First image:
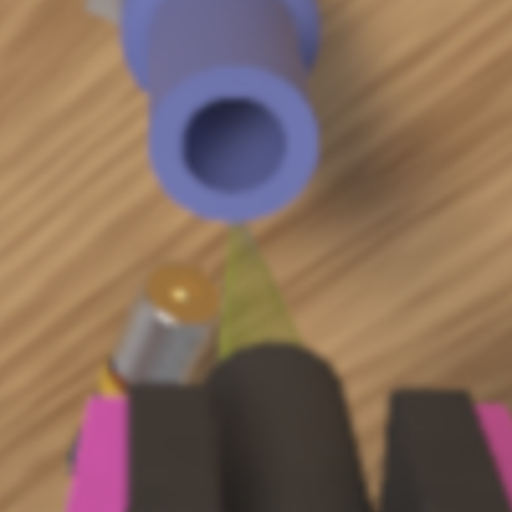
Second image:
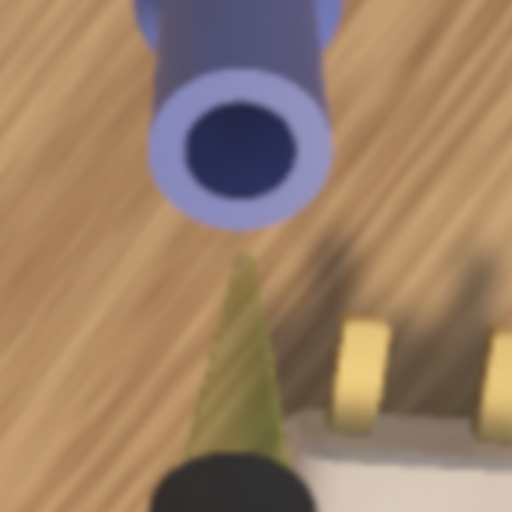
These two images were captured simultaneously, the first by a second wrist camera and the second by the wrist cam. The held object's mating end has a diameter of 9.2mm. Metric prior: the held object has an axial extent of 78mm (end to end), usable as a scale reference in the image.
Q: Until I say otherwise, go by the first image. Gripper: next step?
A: It's lined up and straight, so slide it straight in.
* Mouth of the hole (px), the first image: (233, 145)
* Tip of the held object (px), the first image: (239, 230)
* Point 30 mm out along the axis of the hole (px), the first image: (247, 266)
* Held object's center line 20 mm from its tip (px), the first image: (256, 325)
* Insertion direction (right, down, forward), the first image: [0.01, -0.58, 0.82]
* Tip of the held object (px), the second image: (245, 261)
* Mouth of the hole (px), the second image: (240, 151)
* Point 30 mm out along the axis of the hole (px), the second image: (242, 323)
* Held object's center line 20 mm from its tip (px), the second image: (238, 397)
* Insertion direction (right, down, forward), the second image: [0.04, -0.51, 0.86]
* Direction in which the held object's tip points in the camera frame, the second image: [0.07, -0.51, 0.86]
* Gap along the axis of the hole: 2.10 cm
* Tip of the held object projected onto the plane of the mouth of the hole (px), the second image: (243, 147)
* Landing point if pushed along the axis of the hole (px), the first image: (230, 149)
